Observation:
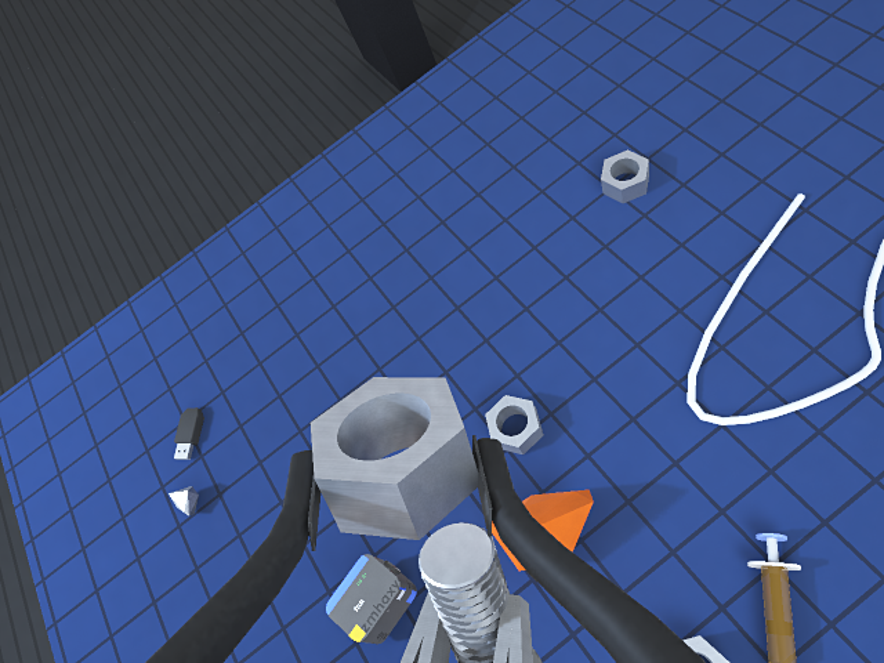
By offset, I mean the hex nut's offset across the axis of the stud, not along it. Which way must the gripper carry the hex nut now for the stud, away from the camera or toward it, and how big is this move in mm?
Toward the camera, 3 mm.
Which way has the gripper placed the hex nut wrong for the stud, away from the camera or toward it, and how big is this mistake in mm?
Away from the camera, 3 mm.
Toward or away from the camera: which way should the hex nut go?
Toward the camera
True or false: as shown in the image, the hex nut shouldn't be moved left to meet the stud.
True
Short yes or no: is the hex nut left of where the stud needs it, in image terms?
Yes
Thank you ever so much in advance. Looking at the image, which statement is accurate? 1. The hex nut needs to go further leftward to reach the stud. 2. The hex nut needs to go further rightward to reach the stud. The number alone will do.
2
